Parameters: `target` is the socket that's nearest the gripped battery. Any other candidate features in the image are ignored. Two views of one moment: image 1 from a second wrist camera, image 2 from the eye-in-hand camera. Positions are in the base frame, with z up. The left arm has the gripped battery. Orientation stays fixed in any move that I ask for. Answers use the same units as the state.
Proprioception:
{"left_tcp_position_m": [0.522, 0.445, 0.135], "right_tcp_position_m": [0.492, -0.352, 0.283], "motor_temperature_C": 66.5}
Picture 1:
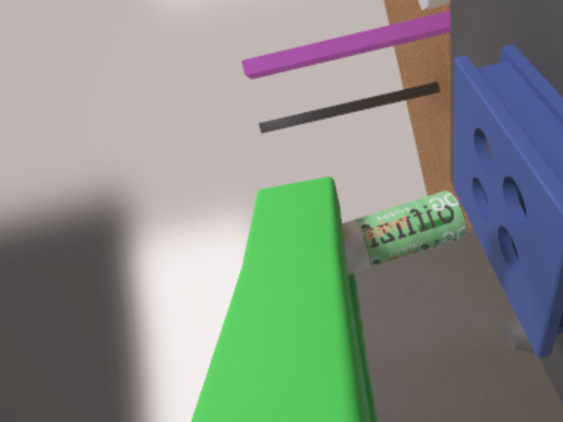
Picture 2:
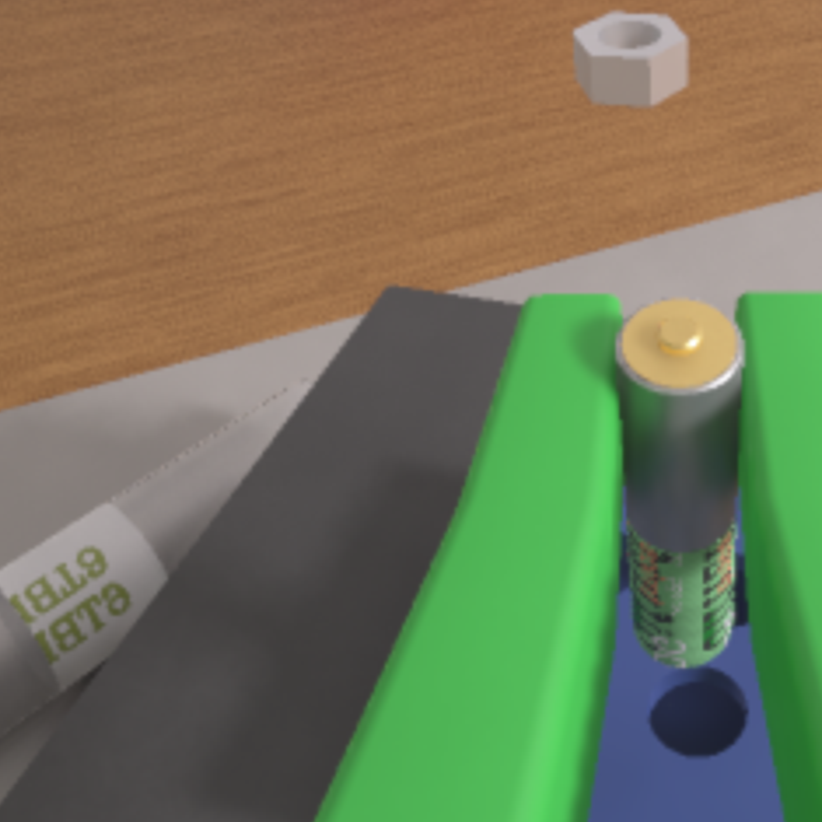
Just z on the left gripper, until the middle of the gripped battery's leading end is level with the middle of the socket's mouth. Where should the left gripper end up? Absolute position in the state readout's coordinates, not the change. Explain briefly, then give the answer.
Now at [0.522, 0.445, 0.135]
Move by [0.000, 0.000, -0.012]
x: 0.522 + 0.000 = 0.522
y: 0.445 + 0.000 = 0.445
z: 0.135 - 0.012 = 0.123
Final answer: [0.522, 0.445, 0.123]
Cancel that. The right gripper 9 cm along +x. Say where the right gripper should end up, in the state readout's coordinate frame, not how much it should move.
[0.582, -0.352, 0.283]
